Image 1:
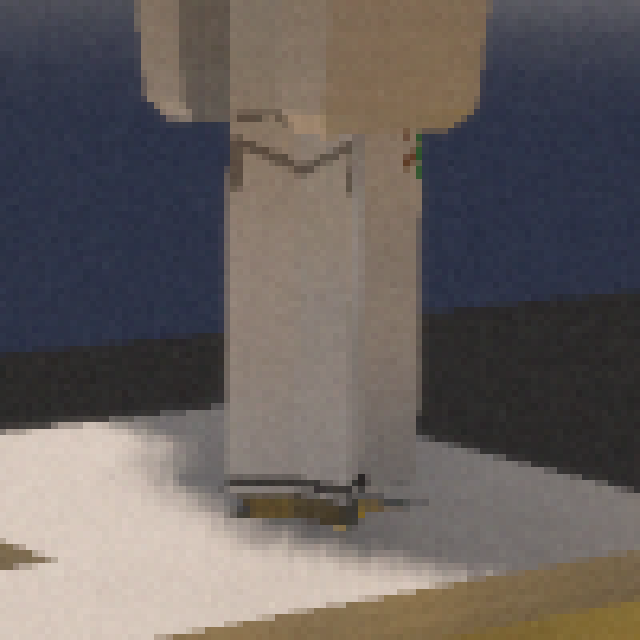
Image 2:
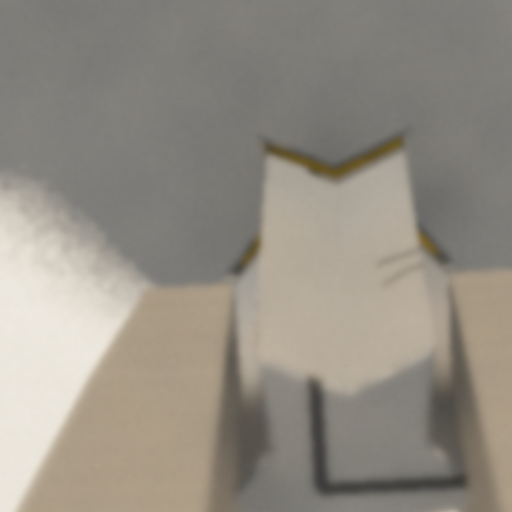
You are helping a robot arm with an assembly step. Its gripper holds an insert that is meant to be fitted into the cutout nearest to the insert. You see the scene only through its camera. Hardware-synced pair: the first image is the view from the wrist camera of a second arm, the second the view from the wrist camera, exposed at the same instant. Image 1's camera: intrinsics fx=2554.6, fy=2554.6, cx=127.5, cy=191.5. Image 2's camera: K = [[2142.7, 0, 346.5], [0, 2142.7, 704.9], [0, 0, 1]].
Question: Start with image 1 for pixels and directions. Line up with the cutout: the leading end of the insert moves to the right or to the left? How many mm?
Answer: 0.0 mm

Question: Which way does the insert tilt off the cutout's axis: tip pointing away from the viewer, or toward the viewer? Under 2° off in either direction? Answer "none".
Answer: none

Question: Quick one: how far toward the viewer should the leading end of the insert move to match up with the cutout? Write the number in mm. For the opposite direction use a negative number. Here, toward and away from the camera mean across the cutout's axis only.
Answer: 0.0
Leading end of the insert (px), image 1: x=311, y=484
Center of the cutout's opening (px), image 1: x=311, y=502
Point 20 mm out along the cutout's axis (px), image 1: x=312, y=272
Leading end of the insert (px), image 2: x=339, y=240
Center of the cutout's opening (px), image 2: x=339, y=235
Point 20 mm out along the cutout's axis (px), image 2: x=341, y=312
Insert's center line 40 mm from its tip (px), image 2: x=348, y=418
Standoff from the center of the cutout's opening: 1.6 mm
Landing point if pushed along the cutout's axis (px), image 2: x=339, y=235
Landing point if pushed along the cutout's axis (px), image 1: x=311, y=502
